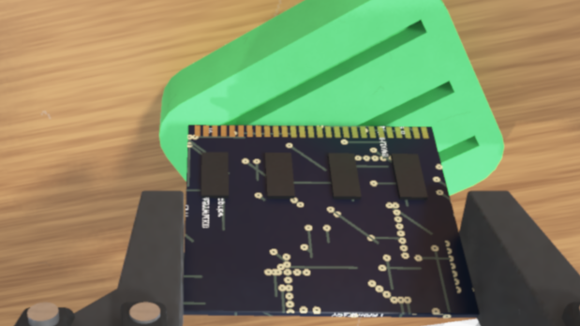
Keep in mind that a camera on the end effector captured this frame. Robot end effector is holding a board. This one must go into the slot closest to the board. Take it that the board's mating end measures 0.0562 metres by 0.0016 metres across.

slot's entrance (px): (308, 85)
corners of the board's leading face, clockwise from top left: (191, 124), (428, 125), (426, 130), (191, 129)
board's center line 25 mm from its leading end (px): (318, 210)
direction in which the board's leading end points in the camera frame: [0.01, -0.79, 0.62]
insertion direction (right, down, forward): [0.01, -0.66, 0.75]
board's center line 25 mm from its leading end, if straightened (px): (322, 194)
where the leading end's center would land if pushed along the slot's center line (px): (303, 98)
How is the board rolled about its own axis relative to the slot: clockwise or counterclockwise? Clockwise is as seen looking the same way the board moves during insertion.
clockwise
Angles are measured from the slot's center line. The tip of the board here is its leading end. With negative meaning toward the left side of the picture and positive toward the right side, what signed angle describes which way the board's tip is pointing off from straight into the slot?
+3.1°
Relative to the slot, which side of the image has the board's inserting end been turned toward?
Right
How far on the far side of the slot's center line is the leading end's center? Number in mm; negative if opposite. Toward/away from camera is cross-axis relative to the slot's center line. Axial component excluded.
3.3
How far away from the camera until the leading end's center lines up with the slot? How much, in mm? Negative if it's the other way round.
-3.3
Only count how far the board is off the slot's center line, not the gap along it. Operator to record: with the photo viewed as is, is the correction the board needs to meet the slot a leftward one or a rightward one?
Rightward
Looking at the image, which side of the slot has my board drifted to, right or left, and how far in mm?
Left, 1.7 mm
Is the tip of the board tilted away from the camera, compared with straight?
No
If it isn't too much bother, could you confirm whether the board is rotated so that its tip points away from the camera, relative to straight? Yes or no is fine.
No
